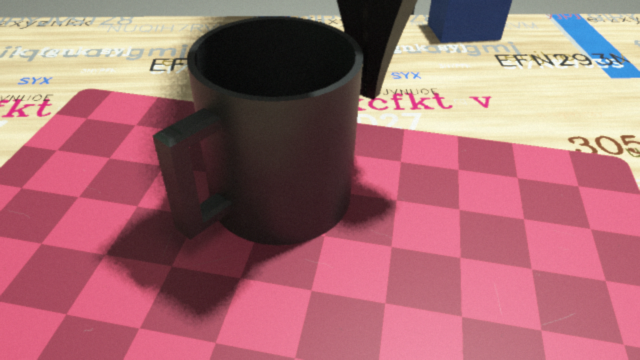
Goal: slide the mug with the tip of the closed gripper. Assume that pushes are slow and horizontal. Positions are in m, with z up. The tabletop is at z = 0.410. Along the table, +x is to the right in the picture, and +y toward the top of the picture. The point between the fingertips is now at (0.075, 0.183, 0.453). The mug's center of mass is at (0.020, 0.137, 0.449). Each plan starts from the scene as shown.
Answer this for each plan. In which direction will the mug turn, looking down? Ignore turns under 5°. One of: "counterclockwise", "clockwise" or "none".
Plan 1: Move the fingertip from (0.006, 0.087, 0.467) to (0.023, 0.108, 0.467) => counterclockwise
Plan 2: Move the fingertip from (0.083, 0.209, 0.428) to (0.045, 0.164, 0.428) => none
